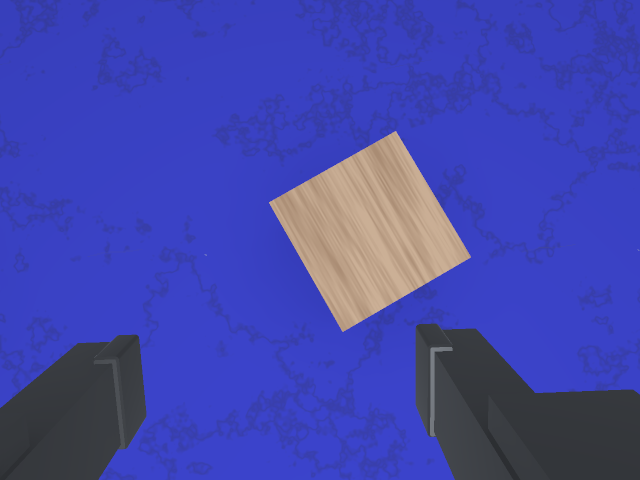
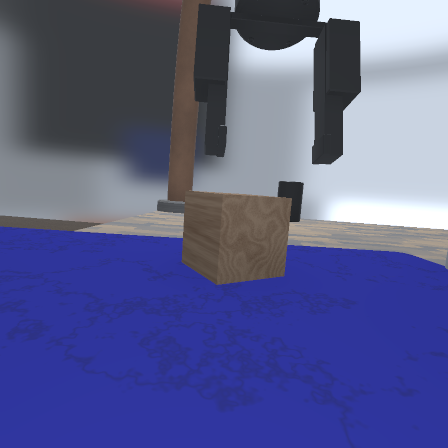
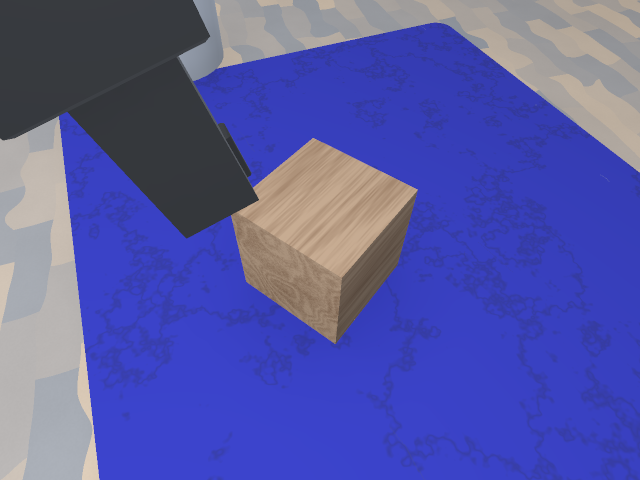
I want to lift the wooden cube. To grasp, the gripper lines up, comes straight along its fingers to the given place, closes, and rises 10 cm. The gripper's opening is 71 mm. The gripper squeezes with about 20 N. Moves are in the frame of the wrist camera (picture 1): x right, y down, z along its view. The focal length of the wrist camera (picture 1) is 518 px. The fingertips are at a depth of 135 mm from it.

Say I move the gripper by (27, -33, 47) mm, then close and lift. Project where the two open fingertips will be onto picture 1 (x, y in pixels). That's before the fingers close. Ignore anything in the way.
(265, 247) and (467, 240)

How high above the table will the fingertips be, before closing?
35 mm

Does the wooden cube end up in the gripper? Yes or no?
Yes

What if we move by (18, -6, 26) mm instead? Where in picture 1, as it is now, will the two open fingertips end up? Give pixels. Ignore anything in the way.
(230, 333) and (458, 325)

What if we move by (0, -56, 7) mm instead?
(152, 166) and (410, 157)
